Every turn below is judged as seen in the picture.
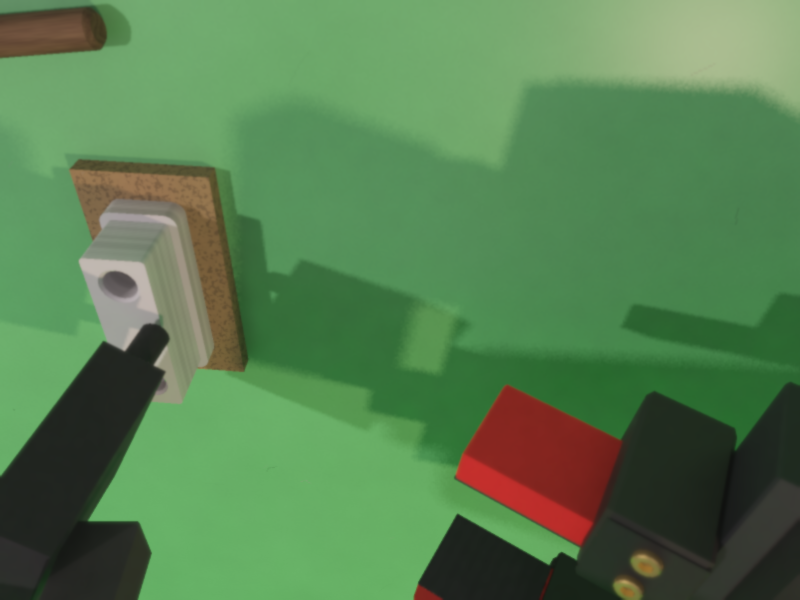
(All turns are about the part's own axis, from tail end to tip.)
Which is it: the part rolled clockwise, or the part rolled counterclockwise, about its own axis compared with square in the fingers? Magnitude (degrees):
28.3 degrees clockwise

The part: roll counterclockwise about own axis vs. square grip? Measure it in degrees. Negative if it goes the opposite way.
-28.3

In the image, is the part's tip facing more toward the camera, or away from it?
away
